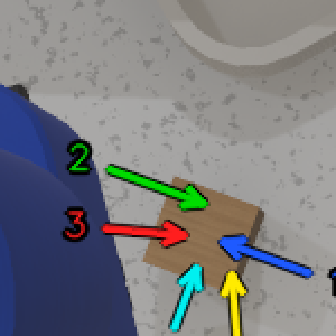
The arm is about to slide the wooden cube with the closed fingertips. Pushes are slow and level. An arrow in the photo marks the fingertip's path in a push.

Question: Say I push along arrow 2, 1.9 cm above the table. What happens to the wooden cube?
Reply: It slides, and turns clockwise by about 25° (seen from above).
